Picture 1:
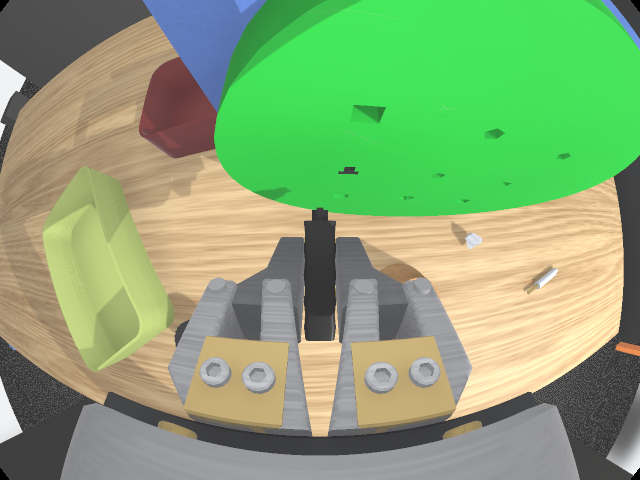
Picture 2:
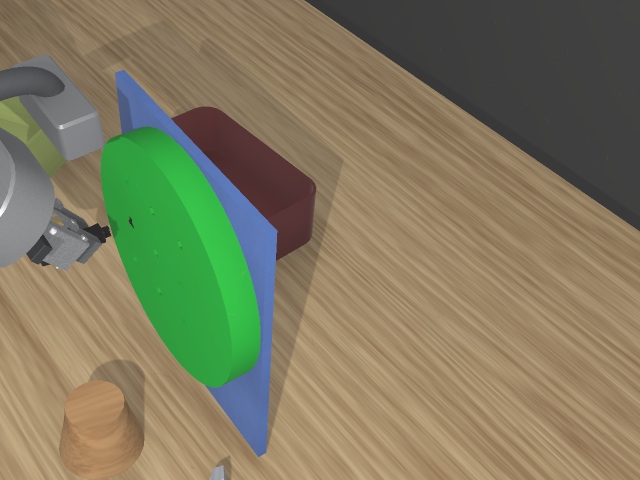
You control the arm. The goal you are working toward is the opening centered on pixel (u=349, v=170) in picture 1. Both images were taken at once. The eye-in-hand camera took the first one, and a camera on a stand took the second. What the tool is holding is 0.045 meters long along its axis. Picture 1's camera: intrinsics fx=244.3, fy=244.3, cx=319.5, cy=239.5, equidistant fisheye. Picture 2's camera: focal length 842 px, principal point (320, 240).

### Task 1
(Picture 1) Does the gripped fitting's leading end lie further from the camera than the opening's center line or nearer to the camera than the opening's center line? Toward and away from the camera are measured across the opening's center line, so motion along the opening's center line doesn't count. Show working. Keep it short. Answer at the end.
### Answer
Picture 1: leading end at (319, 209), opening at (349, 170)
Picture 2: leading end at (108, 229), opening at (130, 221)
Let g be the gap along the axis, d the offset away from picture 1's camera, and s the offset to the right in picture 1
s ≈ -9.8 mm
In picture 1 it looks 13.0 mm out along the axis: 0.94 g + 0.35 d + 0.02 s = 13.0
In picture 2 it looks 0.0 mm across the axis (down is positive): 0.75 d + 0.66 s = 0.0
Solving: g = 10.8 mm, d = 8.6 mm
Answer: Further
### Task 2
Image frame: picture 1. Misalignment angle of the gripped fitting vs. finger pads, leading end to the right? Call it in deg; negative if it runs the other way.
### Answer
0
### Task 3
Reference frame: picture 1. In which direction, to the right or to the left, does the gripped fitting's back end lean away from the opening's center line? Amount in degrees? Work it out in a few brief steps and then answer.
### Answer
Leading end at (319, 209)
30 mm back along its center line: (319, 296)
If it were straight, that would be at (319, 296)
The difference has a component of 0.0 px to the right
At about 2.93 px/mm, that's 0.0 / 2.93 = 0.0 mm
Its back end leans asin(0.0 / 30) = 0° that way
Answer: 0°
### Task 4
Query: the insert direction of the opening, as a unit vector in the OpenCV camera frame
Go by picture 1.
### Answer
[0.00, -1.00, 0.08]
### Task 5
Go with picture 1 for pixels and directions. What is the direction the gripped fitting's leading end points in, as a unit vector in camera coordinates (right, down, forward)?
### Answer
[0.00, -1.00, 0.08]
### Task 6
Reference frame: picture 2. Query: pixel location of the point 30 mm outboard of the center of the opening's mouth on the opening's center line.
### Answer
(84, 239)
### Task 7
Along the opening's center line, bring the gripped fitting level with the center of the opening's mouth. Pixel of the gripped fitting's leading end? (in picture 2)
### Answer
(125, 223)
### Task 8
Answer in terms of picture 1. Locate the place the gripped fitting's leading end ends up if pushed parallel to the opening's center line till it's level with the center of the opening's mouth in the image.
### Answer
(319, 179)
